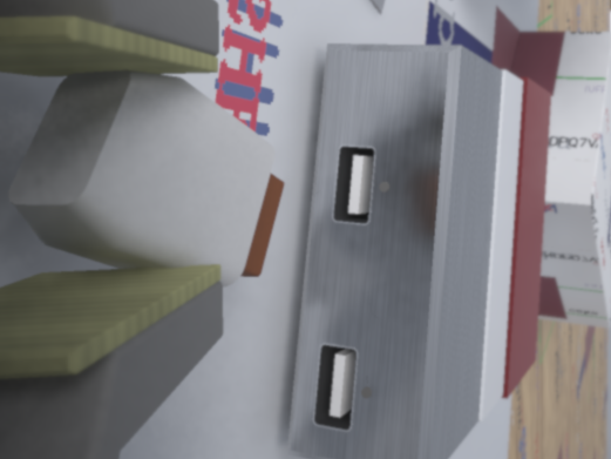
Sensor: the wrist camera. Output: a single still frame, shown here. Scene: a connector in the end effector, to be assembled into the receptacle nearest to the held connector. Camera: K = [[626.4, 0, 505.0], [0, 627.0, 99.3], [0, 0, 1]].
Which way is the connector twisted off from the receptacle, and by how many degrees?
Counterclockwise, 4.5°
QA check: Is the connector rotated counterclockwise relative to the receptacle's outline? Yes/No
Yes
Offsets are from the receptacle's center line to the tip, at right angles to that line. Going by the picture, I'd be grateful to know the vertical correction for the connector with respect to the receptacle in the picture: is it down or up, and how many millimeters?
Up, 6.0 mm
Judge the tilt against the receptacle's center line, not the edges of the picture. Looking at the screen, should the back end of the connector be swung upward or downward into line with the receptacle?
downward
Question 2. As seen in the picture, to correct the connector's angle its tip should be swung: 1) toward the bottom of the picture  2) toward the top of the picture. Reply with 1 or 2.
2
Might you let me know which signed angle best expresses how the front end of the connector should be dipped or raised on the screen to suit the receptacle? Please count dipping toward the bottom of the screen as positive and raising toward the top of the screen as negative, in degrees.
-21.2°
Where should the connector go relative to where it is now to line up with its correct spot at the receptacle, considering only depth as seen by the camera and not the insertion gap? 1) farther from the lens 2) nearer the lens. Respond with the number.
1
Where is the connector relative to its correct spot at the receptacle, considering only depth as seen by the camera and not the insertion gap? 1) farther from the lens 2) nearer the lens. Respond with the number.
2
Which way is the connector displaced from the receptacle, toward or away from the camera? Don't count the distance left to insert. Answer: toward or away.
toward
